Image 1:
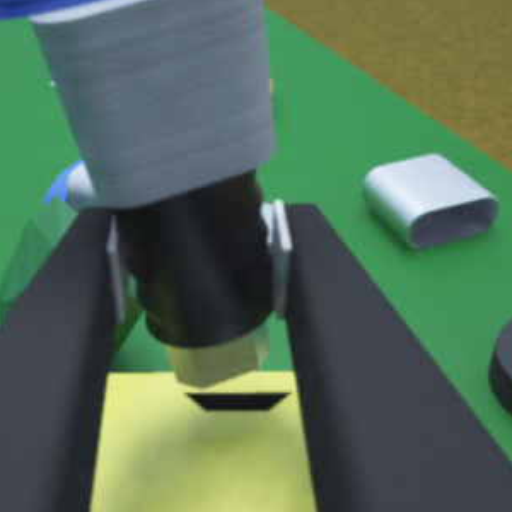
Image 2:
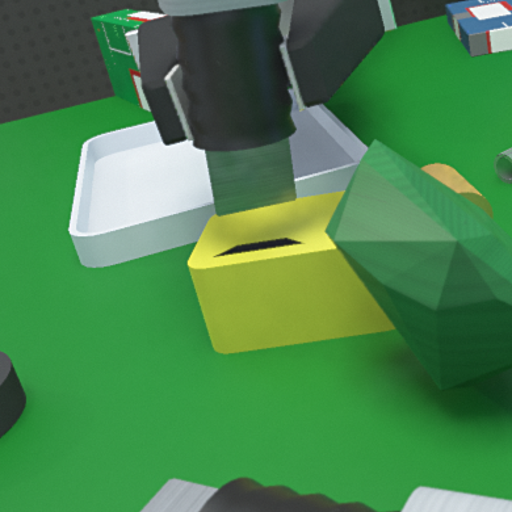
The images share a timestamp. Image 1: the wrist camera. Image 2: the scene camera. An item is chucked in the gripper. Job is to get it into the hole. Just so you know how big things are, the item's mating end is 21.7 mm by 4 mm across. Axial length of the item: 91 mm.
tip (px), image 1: (227, 373)
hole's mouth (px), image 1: (237, 401)
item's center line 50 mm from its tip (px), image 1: (179, 170)
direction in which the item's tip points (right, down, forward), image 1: [0.20, 0.79, 0.58]
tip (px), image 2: (255, 205)
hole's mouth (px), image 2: (259, 245)
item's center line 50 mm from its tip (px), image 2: (226, 15)
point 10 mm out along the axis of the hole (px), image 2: (251, 212)
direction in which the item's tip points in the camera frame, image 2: [0.08, 0.91, 0.41]
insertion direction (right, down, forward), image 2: [0.17, 0.90, 0.40]
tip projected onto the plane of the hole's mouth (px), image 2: (265, 242)
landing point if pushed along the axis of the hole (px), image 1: (230, 407)

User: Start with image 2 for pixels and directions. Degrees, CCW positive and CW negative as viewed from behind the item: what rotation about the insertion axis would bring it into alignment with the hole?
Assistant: -21°

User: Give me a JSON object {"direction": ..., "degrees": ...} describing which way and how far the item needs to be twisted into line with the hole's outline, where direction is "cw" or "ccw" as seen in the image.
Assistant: {"direction": "cw", "degrees": 21}

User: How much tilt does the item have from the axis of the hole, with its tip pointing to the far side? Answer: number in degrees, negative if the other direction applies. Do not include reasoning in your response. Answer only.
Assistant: 2

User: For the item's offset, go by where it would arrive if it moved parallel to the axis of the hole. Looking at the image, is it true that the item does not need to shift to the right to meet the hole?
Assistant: Yes

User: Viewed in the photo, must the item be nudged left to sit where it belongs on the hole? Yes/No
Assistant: Yes

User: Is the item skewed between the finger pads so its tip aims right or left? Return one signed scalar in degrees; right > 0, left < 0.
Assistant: -10

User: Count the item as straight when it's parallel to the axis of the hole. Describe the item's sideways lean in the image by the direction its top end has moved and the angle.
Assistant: Right, 5°

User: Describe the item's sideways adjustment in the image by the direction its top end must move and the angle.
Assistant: Left, 5°

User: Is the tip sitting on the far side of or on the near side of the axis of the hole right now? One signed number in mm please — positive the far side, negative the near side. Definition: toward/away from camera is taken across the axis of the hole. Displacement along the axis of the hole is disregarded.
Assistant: 1.2
